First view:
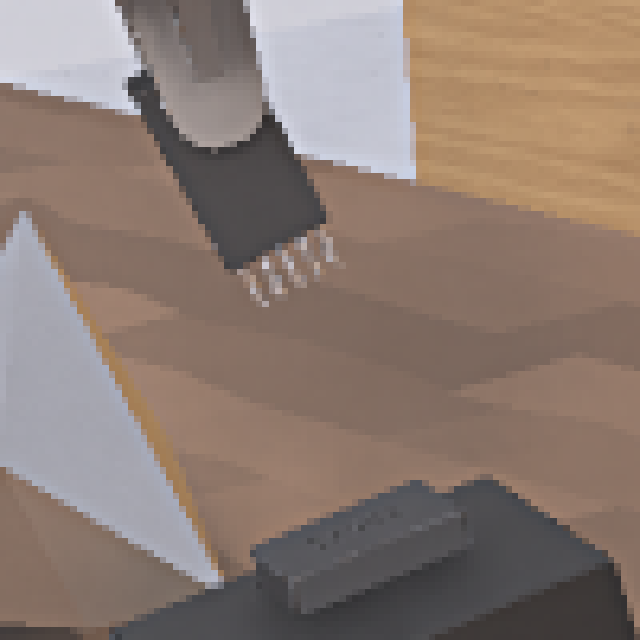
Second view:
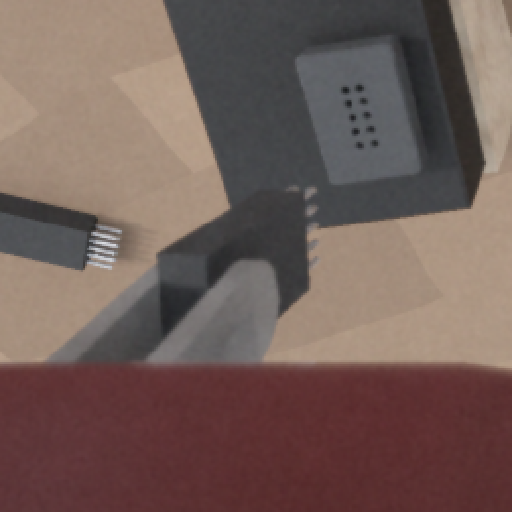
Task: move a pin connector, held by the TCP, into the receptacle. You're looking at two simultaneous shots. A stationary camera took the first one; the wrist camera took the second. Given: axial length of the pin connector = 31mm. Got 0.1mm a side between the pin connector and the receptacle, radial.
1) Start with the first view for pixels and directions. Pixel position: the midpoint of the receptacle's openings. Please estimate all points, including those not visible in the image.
(354, 527)

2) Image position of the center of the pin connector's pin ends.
(298, 281)

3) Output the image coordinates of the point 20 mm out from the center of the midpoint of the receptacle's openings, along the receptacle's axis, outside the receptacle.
(305, 378)

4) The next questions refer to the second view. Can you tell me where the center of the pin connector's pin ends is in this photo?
(306, 224)

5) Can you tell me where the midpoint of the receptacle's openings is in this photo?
(360, 117)

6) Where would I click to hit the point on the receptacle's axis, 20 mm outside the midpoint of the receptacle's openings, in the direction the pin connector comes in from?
(324, 169)

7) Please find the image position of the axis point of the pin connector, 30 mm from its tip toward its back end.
(190, 311)

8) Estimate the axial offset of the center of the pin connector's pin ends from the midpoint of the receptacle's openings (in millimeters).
31.5 mm

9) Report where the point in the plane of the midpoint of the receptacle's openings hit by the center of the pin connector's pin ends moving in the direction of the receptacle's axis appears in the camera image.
(365, 133)

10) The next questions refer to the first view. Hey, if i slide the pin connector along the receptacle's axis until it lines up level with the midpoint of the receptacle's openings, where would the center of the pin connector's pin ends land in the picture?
(376, 518)

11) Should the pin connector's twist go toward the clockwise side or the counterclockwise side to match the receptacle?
counterclockwise

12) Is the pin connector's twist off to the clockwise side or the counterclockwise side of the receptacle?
clockwise

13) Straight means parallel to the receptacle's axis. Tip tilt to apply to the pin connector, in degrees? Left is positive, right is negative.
+10°

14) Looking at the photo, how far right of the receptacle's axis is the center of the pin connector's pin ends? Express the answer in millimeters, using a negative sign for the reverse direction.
2.9

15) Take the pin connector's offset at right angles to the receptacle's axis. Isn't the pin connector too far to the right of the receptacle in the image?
Yes

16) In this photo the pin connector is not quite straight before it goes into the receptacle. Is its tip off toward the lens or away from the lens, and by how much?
Away from the lens, 7°

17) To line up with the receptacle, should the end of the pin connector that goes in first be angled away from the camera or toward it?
toward

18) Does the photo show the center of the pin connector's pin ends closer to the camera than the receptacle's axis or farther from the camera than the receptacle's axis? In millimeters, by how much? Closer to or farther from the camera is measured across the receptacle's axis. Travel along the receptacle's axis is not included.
farther, 0.9 mm

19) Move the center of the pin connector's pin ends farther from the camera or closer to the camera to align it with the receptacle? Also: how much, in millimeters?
closer, 0.9 mm

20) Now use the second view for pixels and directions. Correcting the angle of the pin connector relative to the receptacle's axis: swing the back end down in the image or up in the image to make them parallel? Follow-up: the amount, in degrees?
down, 10°
